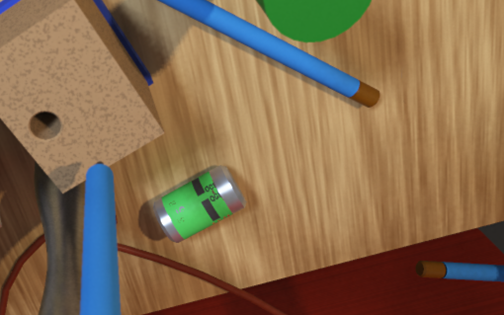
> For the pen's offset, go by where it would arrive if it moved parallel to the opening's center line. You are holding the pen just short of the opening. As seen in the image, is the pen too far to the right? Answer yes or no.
Yes
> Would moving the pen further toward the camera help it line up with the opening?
Yes
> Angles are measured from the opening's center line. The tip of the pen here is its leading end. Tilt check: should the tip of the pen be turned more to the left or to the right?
left
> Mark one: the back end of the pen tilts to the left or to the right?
left
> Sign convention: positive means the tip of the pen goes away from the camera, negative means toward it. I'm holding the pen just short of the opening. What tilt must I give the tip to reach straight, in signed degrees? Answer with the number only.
-6
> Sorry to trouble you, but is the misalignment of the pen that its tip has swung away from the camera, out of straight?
Yes
